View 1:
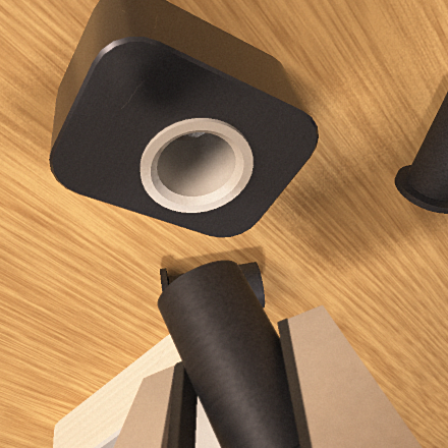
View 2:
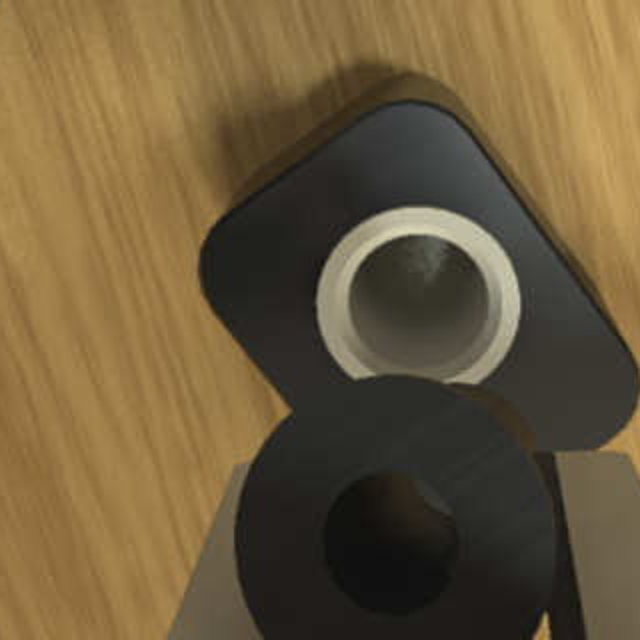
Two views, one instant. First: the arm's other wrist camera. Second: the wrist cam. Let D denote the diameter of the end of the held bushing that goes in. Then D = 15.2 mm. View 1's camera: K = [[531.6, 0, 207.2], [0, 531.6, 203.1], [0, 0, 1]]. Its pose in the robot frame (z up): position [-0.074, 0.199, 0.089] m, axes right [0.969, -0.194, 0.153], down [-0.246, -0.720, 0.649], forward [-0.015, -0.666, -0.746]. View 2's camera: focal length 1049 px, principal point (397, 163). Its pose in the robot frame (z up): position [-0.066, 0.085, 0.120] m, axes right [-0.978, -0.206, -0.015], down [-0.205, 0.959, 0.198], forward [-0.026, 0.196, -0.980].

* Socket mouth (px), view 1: (197, 170)
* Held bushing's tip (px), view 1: (199, 287)
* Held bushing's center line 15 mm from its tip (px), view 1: (240, 368)
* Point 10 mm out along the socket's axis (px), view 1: (204, 199)
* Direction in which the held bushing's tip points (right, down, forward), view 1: [-0.43, -0.74, 0.51]
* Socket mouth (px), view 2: (418, 306)
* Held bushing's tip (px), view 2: (457, 466)
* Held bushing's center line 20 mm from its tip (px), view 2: (420, 508)
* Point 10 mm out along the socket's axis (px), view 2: (418, 335)
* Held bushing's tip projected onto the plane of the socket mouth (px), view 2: (446, 332)
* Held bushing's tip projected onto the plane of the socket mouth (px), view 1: (176, 165)
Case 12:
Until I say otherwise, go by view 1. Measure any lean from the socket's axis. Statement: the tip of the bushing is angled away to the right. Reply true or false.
false
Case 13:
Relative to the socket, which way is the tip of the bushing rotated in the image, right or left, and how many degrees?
Left, 14.7 degrees
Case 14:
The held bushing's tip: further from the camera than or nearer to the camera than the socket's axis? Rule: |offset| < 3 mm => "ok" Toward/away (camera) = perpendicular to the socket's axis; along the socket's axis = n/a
ok
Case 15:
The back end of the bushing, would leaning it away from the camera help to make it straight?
No
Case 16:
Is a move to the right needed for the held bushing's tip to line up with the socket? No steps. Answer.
Yes
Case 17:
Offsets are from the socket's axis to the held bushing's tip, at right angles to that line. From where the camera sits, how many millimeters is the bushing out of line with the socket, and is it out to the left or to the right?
4 mm, to the left
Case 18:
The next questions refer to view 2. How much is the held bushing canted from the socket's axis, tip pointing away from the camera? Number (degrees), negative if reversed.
19.4
